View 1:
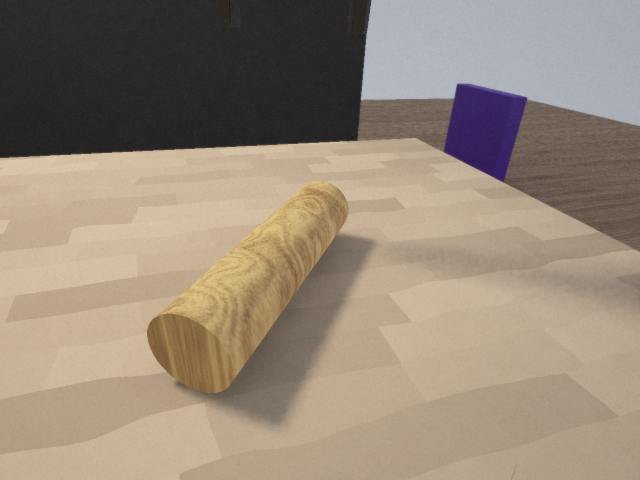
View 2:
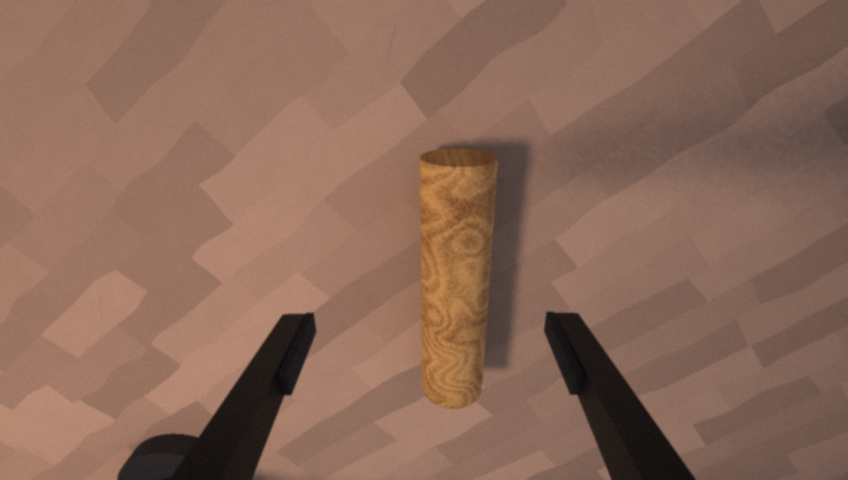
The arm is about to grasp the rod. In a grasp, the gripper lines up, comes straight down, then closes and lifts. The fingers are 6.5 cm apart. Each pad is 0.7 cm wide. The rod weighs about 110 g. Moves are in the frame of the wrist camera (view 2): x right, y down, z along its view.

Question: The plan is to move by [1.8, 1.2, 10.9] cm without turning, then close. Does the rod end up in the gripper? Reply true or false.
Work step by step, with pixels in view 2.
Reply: Open fingertips: [401, 304] and [519, 304]
Their height above the table: 3.5 cm
Way in: clear.
The fingers overlap it by 0.4 cm from their tips.
They meet a corner or a slope.
That's too steep for friction to hold.
Answer: false

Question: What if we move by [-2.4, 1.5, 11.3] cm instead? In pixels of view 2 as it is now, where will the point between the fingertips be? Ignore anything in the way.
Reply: [383, 307]

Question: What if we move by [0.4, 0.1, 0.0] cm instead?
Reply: [444, 323]
